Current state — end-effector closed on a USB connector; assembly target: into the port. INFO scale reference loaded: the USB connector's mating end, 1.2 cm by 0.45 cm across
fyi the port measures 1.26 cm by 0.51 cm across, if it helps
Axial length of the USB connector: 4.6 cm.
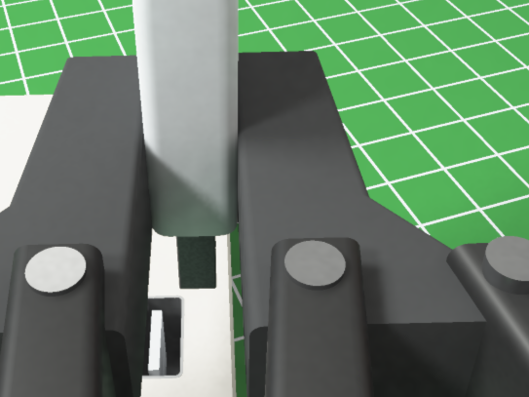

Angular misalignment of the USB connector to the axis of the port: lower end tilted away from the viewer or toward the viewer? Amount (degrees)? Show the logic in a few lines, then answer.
If it were straight, the USB connector would be seen about 43° from end-on
It's seen about 43° from end-on
Its top leans 43 - 43 = 0°
Final answer: 0 degrees
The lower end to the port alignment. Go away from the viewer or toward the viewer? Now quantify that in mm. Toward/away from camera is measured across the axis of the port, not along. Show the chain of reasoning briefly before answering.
Lower end at x=198, y=253, port at x=161, y=335
Gap along the axis ≈ 12.8 mm
Pushed straight in, it lands at x=201, y=319
Its miss has a component of 12.7 px away from the viewer
Scale that way ≈ 6.04 px/mm
Offset = 12.7 / 6.04 = 2.1 mm
Final answer: 2.1 mm toward
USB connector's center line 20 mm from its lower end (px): x=193, y=127
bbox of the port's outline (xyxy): [139, 297, 181, 376]
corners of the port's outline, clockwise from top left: x=145, y=298, x=181, y=297, x=180, y=375, x=139, y=376
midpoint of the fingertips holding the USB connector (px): x=194, y=107
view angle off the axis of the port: 38 degrees
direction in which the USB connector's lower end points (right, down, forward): [0.02, 0.79, 0.61]
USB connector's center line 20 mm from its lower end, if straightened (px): x=191, y=127
